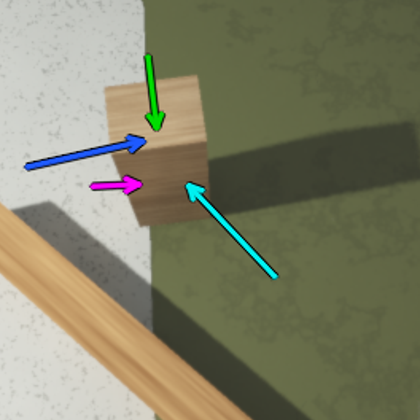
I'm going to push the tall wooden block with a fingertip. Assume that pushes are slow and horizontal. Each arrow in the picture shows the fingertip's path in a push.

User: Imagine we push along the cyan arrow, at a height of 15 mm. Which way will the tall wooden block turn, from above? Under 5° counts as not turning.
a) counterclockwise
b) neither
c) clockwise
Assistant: a
